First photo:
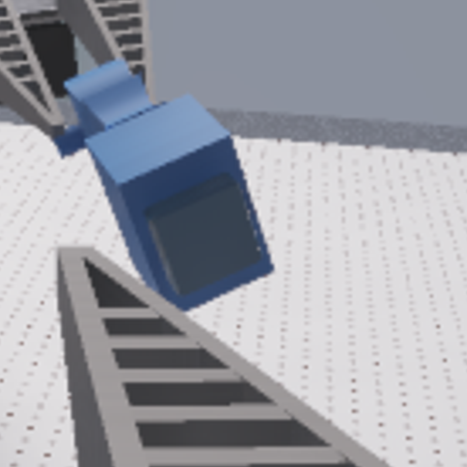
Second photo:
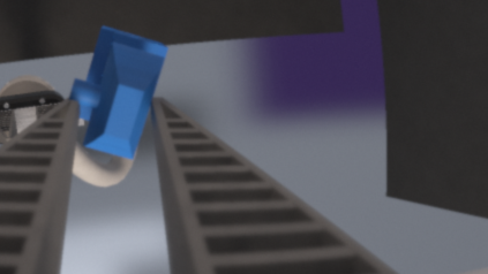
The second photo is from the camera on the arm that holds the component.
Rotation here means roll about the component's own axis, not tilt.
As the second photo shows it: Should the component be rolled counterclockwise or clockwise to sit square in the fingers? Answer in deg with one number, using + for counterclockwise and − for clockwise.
16
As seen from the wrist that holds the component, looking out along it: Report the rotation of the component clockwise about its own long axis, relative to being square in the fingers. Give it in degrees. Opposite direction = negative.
16
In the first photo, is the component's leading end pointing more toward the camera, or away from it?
toward
